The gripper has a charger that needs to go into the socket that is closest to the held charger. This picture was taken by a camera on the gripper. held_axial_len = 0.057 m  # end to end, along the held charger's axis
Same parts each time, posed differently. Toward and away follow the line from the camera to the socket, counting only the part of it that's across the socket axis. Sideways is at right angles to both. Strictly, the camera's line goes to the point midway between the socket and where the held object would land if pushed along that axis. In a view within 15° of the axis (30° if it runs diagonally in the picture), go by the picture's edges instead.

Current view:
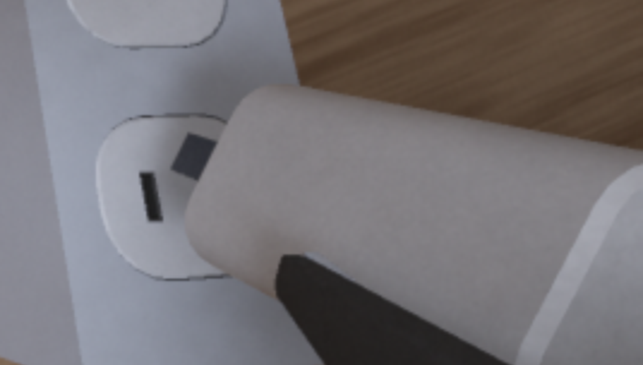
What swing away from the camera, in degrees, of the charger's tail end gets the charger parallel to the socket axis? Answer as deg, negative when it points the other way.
10.4
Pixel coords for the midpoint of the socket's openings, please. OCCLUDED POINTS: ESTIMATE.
[186, 194]
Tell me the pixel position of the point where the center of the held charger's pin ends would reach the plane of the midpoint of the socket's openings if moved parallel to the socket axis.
[197, 170]

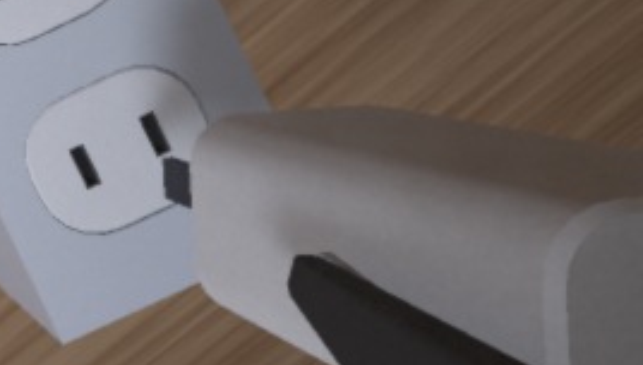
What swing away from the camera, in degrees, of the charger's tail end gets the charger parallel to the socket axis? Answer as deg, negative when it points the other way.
-1.5
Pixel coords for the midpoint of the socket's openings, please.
[120, 150]
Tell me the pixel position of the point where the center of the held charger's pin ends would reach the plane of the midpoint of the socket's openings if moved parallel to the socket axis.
[157, 155]

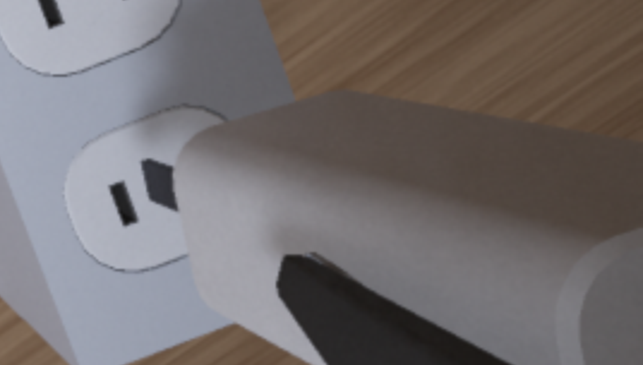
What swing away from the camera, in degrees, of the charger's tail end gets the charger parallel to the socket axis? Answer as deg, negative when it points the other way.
-4.1
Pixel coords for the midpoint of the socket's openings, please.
[160, 189]
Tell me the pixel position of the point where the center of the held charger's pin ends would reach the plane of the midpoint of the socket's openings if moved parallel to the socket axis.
[147, 150]

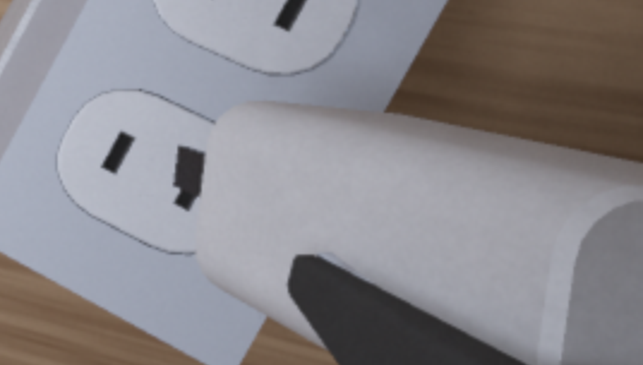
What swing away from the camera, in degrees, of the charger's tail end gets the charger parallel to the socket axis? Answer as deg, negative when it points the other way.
-13.4
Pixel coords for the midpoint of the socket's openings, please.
[154, 170]
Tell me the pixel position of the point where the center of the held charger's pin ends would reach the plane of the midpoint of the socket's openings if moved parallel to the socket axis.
[165, 151]

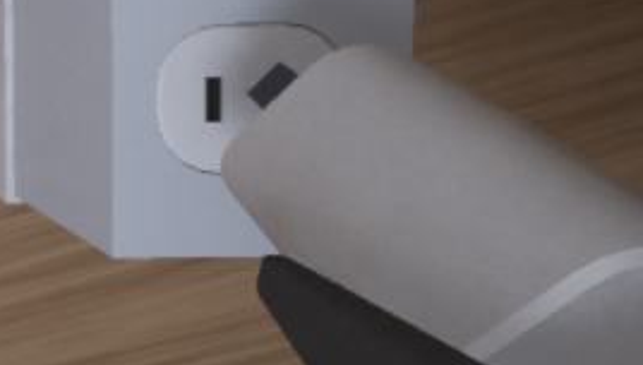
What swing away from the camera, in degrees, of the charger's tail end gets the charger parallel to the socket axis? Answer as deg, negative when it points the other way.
9.5
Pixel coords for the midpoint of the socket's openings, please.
[253, 99]
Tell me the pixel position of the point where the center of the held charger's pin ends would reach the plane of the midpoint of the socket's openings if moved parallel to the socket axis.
[245, 88]

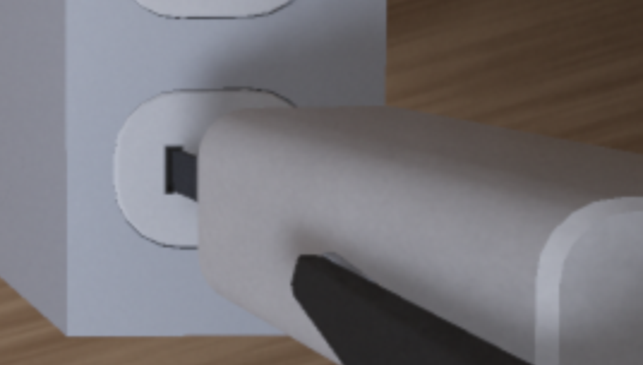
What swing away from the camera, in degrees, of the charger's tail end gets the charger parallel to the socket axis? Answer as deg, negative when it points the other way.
0.0
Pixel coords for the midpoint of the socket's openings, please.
[216, 168]
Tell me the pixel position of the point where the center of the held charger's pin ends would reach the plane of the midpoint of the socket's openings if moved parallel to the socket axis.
[216, 168]

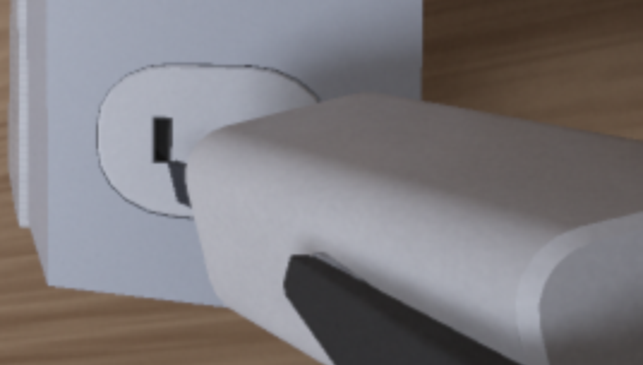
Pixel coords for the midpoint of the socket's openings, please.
[209, 142]
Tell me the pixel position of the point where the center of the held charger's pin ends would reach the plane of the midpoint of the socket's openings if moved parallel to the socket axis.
[208, 163]

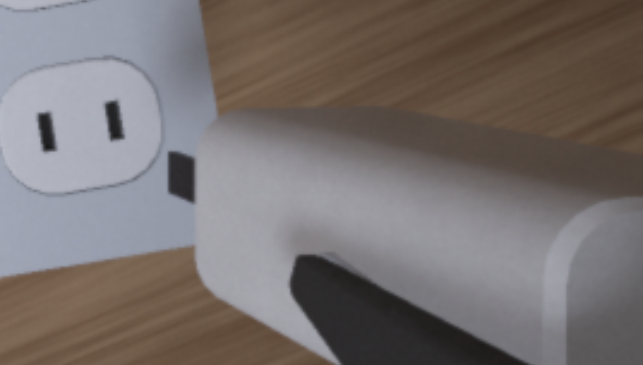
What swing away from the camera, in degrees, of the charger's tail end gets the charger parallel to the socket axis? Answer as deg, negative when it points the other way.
-1.0
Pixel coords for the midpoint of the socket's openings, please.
[80, 126]
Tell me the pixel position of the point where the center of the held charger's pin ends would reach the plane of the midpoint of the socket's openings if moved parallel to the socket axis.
[105, 131]
